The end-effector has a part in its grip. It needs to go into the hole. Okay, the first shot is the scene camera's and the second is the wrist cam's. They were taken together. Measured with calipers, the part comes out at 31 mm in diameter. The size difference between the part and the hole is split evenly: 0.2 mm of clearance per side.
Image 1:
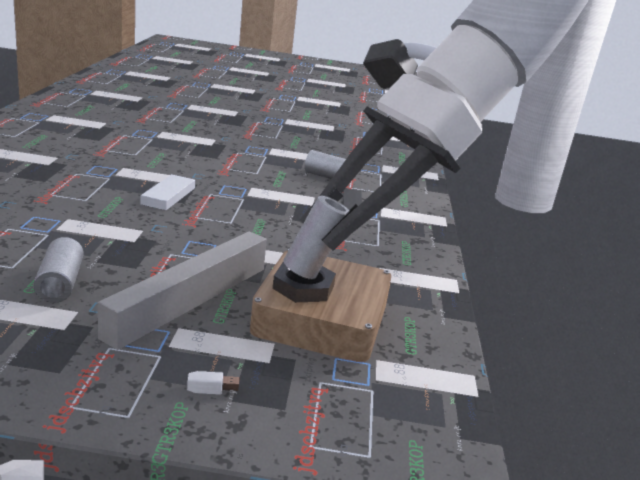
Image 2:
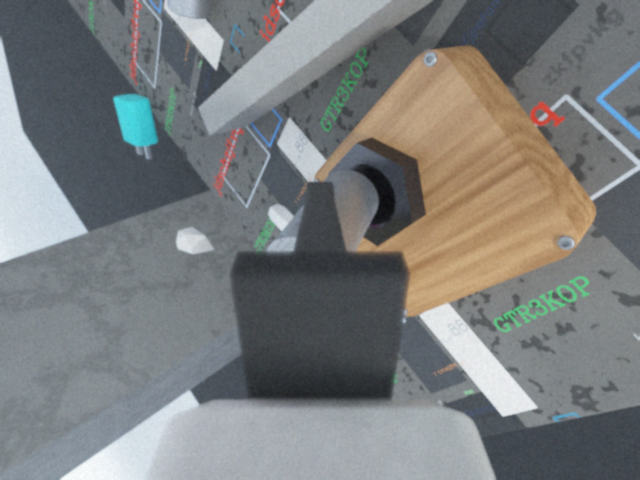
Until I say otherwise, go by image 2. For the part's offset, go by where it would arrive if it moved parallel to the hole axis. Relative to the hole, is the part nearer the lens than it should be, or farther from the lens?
Farther

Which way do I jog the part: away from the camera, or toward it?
toward

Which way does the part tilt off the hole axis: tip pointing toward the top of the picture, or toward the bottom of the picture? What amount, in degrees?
16 degrees up

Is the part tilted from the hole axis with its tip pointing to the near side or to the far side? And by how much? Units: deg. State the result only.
15 degrees to the far side

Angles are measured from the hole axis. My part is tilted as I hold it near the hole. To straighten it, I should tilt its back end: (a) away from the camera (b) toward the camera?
a
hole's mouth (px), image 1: [305, 274]
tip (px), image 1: [299, 268]
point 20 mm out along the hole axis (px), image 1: [308, 253]
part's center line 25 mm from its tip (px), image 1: [313, 243]
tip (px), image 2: [348, 198]
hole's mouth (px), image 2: [367, 196]
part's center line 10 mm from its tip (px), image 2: [342, 207]
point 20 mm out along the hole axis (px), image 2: [342, 209]
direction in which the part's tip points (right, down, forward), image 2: [0.36, -0.54, 0.76]
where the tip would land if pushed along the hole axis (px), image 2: [357, 193]
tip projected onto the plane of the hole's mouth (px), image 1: [298, 275]
